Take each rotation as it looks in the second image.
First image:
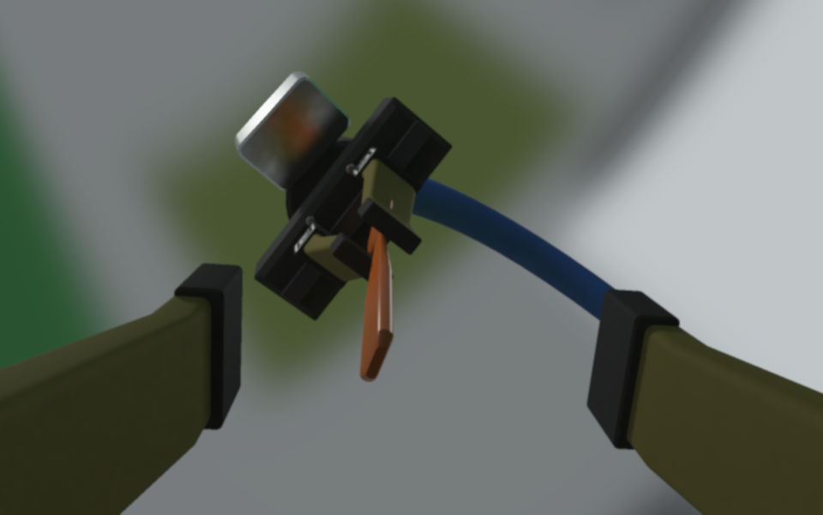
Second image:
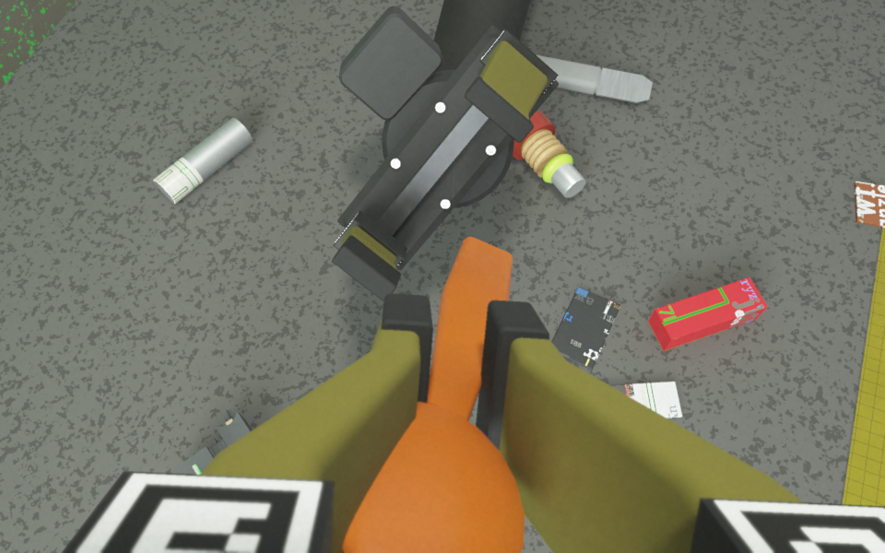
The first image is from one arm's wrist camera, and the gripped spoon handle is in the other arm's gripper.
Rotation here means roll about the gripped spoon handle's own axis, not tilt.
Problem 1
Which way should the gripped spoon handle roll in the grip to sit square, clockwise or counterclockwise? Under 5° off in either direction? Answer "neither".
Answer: counterclockwise
